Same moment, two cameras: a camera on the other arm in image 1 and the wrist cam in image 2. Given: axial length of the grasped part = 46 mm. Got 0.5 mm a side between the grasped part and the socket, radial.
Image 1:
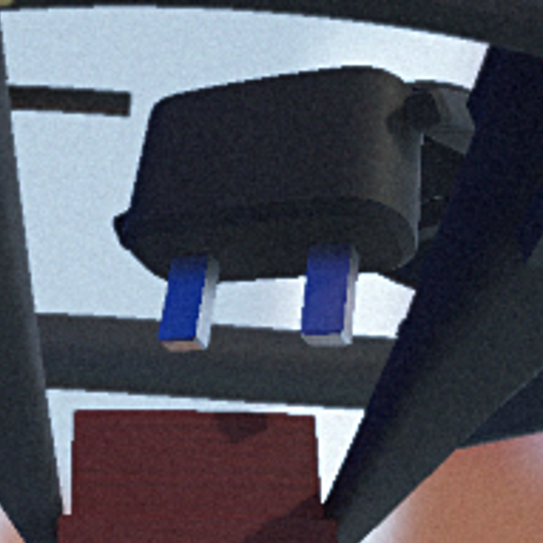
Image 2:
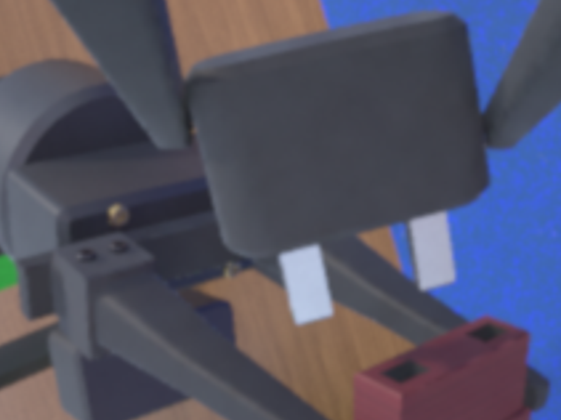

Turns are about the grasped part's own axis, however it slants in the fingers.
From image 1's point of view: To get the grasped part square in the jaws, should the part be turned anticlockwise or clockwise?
Anticlockwise
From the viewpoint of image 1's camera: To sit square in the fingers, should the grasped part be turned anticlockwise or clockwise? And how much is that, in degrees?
Anticlockwise, 9°
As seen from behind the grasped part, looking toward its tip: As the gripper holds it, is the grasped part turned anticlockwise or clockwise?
Anticlockwise
